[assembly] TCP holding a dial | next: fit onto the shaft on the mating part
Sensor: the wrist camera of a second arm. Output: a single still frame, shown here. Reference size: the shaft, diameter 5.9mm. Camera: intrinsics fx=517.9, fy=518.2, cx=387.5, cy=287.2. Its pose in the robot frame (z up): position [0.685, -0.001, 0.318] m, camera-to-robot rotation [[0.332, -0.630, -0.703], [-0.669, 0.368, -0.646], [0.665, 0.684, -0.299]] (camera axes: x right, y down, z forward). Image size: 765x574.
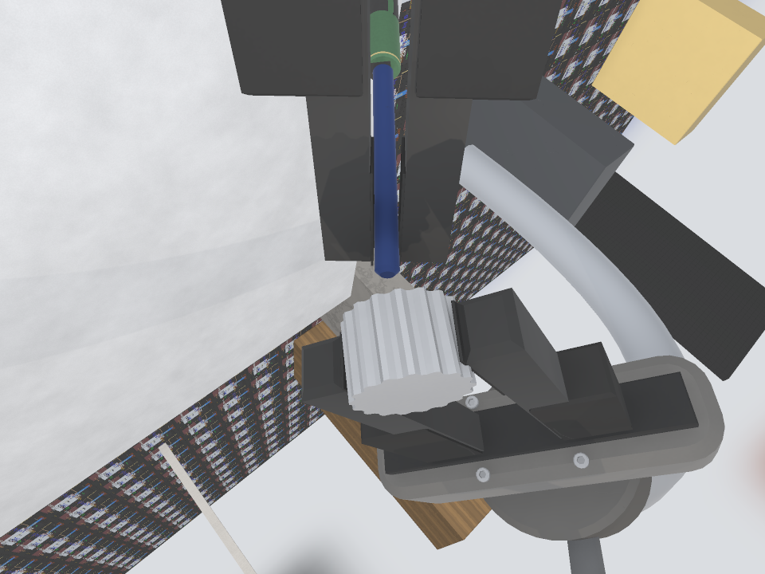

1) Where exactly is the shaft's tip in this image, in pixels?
(387, 275)

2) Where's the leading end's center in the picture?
(399, 317)

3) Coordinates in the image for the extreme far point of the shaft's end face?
(387, 278)

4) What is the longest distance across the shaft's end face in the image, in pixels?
15

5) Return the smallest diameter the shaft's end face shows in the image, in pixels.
7

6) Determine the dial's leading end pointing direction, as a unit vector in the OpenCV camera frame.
[-0.14, -0.86, 0.48]

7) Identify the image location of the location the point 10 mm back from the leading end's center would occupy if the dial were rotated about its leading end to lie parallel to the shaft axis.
(401, 362)

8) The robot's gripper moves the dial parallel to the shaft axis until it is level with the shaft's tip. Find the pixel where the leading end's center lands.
(398, 264)

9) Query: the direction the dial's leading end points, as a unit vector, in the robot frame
[0.16, -0.54, -0.83]

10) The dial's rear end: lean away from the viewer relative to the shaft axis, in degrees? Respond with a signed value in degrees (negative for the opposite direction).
-3

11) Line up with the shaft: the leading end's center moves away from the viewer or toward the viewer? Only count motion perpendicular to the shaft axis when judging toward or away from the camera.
Away

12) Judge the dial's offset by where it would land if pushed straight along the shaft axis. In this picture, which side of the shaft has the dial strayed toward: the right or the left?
It has strayed toward the right.

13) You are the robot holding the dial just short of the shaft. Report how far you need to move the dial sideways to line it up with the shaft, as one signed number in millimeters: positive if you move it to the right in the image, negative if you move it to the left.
-2.5 mm

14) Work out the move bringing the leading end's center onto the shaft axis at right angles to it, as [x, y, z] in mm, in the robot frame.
[-5.4, -0.5, -1.4]

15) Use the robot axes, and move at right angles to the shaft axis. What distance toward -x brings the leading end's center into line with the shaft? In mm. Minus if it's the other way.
5.4
